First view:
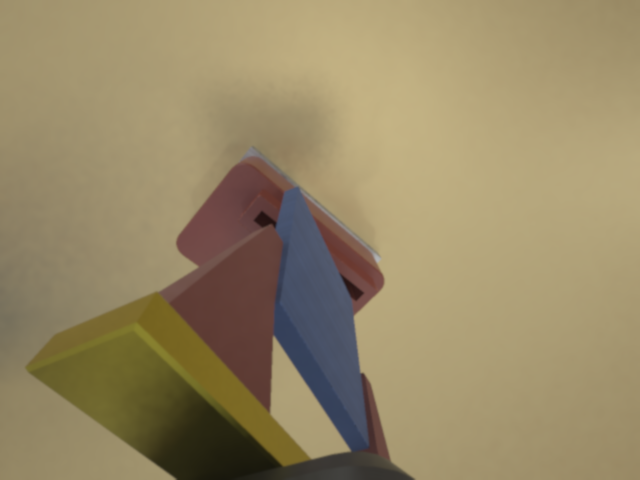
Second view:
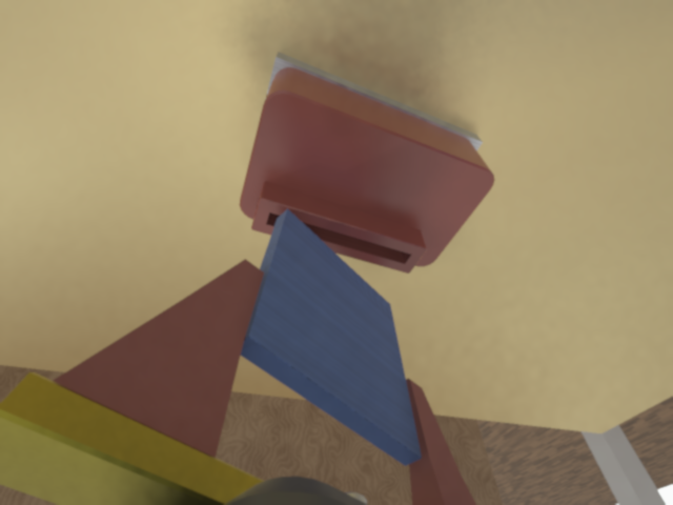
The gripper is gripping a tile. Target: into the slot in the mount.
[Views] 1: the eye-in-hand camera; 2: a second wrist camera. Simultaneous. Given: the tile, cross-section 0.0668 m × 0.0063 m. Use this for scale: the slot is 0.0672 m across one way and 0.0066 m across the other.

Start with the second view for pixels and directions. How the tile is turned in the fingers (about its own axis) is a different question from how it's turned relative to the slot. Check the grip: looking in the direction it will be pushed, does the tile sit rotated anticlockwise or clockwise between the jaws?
It sits rotated clockwise between the jaws.
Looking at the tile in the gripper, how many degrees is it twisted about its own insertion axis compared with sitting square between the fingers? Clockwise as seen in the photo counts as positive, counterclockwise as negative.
3°
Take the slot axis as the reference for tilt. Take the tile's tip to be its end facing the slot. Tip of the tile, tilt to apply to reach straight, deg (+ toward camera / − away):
11°
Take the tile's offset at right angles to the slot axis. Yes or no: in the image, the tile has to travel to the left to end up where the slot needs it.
No
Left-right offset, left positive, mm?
2.2 mm
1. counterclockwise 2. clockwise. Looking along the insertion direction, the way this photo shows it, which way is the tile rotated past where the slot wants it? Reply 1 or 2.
2
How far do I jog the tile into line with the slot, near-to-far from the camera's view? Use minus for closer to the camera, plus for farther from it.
-7.9 mm
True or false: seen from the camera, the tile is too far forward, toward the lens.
False
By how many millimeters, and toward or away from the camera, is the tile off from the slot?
7.9 mm away from the camera.
